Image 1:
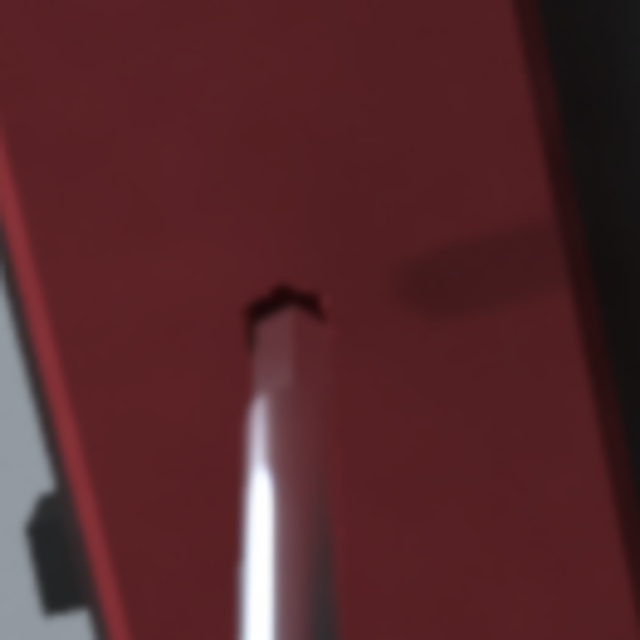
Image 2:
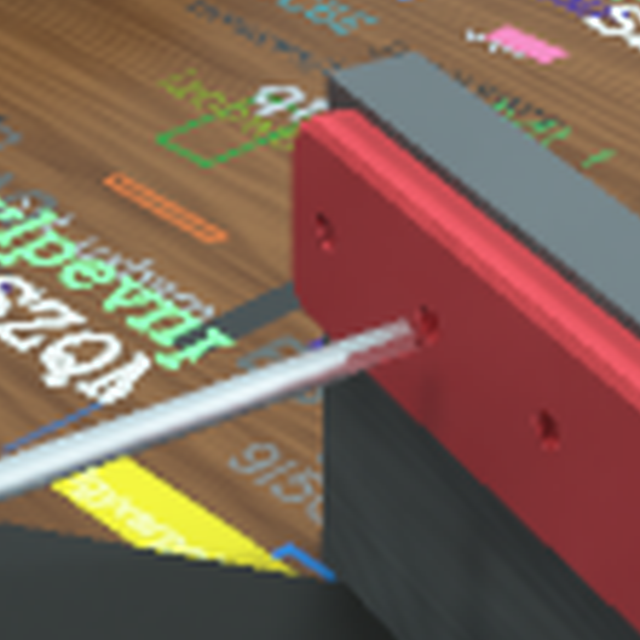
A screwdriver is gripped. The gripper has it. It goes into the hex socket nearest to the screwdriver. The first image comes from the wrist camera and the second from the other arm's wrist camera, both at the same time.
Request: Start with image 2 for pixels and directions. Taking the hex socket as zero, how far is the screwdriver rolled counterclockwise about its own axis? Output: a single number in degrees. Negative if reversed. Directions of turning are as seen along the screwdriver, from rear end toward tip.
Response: -12

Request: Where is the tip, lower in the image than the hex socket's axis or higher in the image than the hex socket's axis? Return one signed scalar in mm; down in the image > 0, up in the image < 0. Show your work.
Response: Tip at (408, 336), hex socket at (429, 325)
Gap along the axis ≈ 3.2 mm
Pushed straight in, it lands at (431, 329)
Its miss has a component of 4.4 px down in the image
Scale that way ≈ 8.28 px/mm
Offset = 4.4 / 8.28 = 0.5 mm
Final answer: 0.5

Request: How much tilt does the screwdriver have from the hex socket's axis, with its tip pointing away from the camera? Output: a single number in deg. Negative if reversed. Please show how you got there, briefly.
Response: If it were straight, the screwdriver would be seen about 63° from end-on
It's seen about 62° from end-on
Its rear end leans 63 - 62 = 1° closer to the camera, so its tip points farther from the camera
Final answer: 1

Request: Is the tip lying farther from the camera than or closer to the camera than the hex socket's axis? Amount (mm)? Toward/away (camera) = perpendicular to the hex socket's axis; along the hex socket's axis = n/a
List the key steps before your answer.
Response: Image 2: tip at (408, 336), hex socket at (429, 325)
Image 1: tip at (292, 343), hex socket at (288, 325)
Let g be the gap along the axis, d the offset away from image 2's camera, and s the offset downward in image 2
s ≈ 0.5 mm
In image 2 it looks 2.8 mm out along the axis: 0.89 g + 0.46 d = 2.8
In image 1 it looks 0.3 mm across the axis (right is positive): 0.76 d + 0.65 s = 0.3
Solving: g = 3.2 mm, d = 0.0 mm
Final answer: 0.0 mm

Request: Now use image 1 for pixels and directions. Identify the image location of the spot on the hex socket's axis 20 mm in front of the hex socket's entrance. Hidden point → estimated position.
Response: (286, 514)

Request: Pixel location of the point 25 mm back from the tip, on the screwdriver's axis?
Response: (292, 571)

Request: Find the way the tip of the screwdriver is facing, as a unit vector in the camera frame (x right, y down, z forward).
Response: [0.02, -0.25, 0.97]

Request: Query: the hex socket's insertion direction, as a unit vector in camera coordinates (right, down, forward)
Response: [0.02, -0.30, 0.95]

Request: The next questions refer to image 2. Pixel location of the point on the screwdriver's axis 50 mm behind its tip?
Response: (36, 468)

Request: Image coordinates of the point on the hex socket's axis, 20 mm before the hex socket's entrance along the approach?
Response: (284, 369)

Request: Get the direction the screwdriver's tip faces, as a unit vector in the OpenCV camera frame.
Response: [0.85, -0.27, 0.45]

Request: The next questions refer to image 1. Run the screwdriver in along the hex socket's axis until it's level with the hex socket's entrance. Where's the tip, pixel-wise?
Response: (292, 316)

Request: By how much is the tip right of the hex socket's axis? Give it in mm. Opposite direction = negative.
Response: 0.3
